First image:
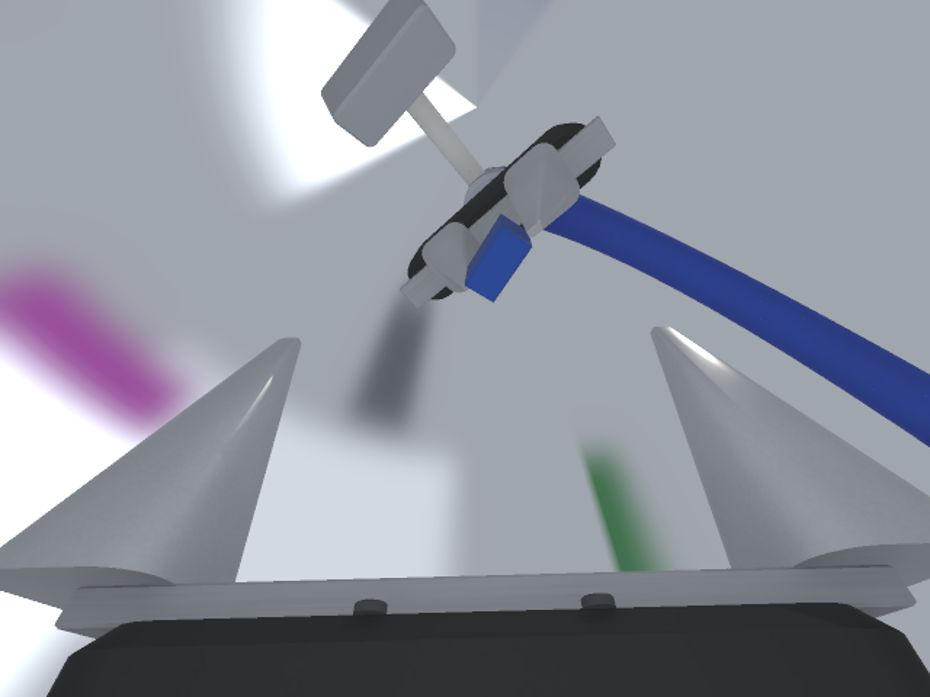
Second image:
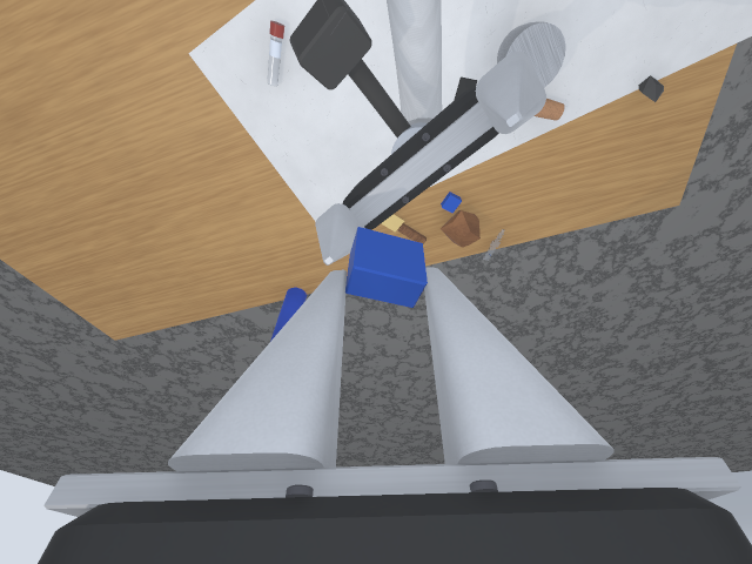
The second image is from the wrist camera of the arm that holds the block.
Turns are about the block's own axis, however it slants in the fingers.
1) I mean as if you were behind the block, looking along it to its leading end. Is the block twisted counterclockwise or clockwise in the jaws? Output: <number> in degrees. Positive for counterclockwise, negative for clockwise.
-18
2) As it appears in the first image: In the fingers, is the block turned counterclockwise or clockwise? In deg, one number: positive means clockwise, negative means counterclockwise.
-18
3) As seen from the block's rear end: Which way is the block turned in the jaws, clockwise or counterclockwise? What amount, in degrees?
Clockwise, 18°
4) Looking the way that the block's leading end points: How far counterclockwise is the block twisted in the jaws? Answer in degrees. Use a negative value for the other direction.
-18
